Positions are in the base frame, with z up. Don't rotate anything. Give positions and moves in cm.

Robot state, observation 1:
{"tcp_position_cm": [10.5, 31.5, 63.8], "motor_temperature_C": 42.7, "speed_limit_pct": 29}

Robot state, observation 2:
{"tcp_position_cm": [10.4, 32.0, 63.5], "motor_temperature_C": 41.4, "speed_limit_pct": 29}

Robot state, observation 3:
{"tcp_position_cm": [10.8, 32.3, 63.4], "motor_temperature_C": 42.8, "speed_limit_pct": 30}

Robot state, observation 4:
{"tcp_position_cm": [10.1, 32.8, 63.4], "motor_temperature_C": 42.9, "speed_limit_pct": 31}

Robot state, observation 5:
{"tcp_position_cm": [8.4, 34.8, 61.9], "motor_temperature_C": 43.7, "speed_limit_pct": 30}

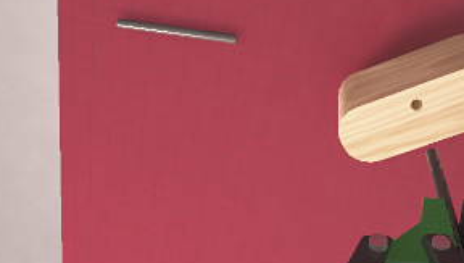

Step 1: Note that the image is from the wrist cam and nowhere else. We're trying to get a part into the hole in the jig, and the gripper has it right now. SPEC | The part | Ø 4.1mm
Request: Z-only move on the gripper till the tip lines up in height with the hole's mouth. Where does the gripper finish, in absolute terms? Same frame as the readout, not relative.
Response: [8.4, 34.8, 58.4]
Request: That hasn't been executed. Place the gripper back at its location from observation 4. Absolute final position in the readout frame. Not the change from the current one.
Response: [10.1, 32.8, 63.4]
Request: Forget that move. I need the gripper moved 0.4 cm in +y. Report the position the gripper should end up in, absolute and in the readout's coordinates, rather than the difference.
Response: [8.4, 35.2, 61.9]
